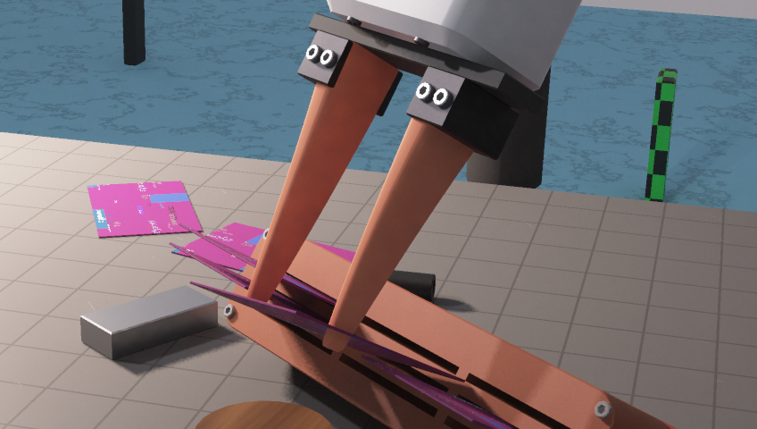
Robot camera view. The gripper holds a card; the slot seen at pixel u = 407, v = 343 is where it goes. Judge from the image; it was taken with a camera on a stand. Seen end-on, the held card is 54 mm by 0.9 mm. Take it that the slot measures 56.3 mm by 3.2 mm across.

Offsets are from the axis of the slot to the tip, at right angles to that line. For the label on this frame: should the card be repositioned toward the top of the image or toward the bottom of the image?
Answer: Top
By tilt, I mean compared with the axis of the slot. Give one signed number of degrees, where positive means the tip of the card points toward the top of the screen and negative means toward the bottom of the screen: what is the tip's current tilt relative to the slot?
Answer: 2
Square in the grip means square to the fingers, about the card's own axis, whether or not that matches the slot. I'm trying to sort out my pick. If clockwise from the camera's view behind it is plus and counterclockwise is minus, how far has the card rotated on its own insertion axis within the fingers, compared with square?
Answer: -9°
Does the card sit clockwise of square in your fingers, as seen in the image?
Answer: No
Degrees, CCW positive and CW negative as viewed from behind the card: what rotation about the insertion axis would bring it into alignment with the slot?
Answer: -9°
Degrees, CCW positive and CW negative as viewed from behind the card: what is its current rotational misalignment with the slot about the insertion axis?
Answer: 9°
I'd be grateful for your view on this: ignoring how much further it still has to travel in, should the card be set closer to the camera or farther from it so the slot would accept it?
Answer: farther
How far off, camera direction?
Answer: 7.6 mm too close to the camera.
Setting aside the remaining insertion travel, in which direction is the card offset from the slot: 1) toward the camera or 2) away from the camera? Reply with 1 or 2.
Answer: 1
